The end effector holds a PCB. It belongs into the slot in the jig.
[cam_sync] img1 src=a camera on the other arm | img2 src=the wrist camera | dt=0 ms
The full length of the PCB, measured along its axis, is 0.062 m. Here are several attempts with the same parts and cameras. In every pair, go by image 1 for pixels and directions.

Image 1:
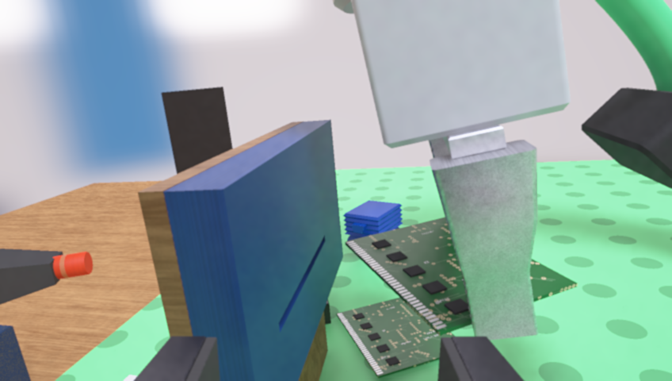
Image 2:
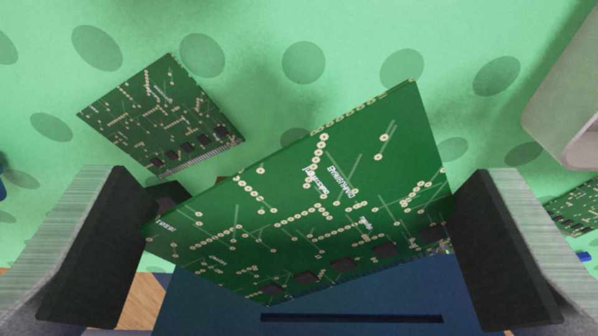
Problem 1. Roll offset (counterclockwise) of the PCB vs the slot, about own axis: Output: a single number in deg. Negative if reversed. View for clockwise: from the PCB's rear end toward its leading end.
+4.7
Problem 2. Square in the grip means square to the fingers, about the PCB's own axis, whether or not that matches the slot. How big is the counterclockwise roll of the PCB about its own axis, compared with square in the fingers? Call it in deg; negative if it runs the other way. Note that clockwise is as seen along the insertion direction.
+4.9
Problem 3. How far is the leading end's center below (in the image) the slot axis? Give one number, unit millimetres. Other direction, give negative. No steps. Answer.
+2.5
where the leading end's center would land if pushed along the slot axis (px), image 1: x=309, y=279
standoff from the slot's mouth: 30.7 mm

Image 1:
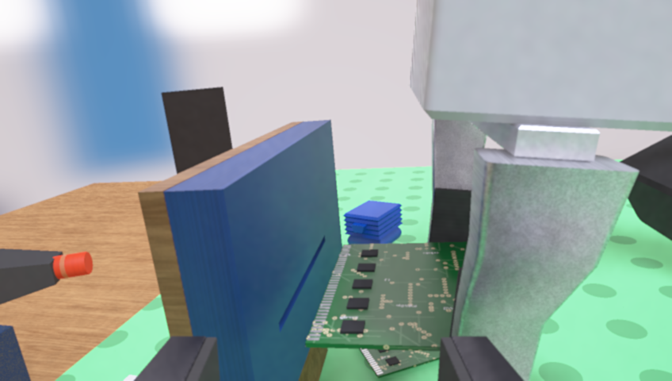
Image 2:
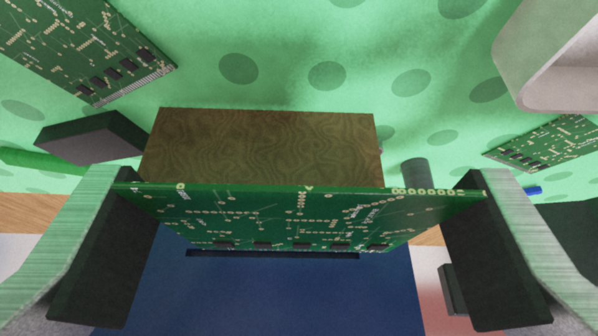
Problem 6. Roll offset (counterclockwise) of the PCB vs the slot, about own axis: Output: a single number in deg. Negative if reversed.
0.0
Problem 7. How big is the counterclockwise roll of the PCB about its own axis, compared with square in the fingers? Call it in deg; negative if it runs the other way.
-0.1
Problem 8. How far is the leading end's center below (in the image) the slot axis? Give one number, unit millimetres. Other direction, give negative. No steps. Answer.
+4.3
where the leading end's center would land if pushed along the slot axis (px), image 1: x=301, y=284
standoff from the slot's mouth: 10.8 mm

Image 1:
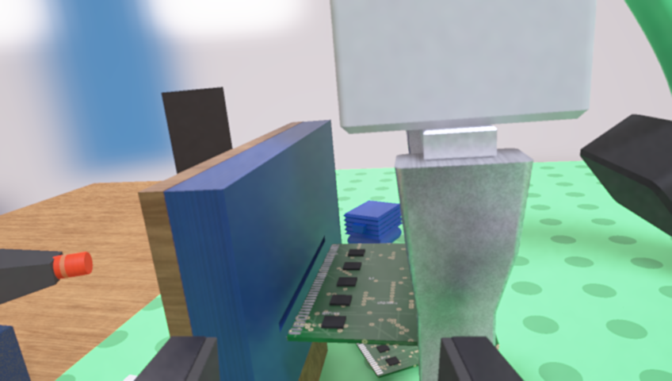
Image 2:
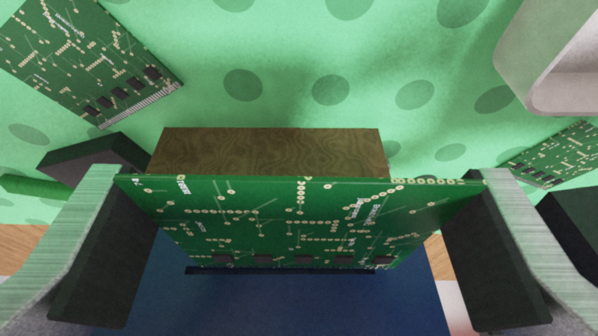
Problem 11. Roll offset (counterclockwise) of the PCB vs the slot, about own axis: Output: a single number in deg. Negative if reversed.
-0.7
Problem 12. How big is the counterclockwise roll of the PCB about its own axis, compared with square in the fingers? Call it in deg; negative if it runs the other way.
0.0
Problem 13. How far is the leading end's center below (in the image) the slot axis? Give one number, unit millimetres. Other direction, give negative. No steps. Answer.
+3.4
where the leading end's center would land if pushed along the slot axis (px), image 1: x=303, y=282
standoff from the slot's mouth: 4.5 mm

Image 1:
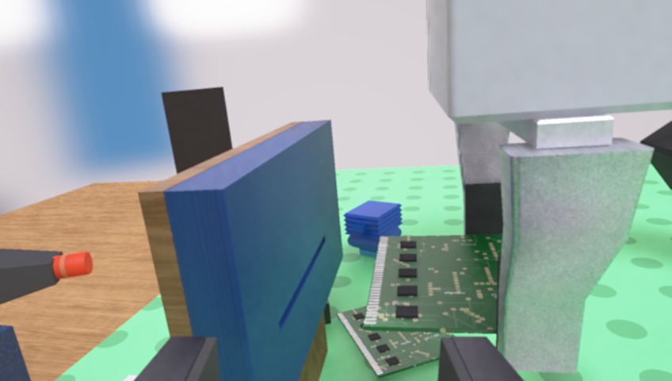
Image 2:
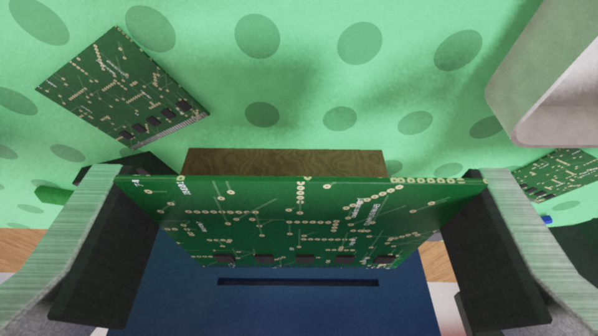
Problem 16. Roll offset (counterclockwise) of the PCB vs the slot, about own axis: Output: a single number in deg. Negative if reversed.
0.0
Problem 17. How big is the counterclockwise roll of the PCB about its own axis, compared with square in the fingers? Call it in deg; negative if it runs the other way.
0.0
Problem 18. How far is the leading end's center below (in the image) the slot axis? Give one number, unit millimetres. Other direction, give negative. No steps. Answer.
0.0
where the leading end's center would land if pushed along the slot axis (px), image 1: x=306, y=273
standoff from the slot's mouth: 27.3 mm

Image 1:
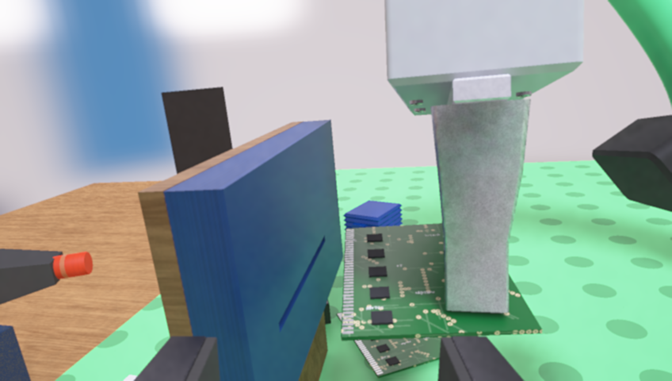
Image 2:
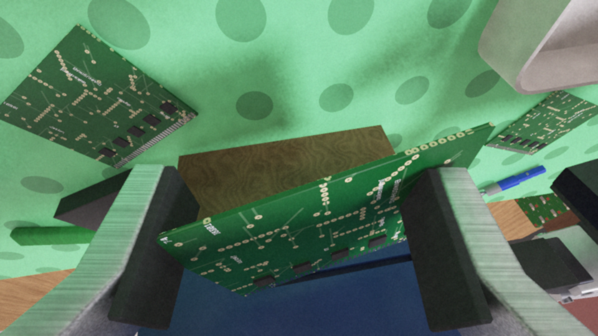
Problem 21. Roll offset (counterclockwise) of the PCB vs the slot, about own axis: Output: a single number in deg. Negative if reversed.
+6.6
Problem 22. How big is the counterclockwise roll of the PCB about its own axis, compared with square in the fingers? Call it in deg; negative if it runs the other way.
+16.8
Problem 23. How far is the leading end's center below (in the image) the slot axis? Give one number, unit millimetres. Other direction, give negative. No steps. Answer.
0.0
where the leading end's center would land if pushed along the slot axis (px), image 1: x=306, y=273
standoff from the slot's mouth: 15.5 mm
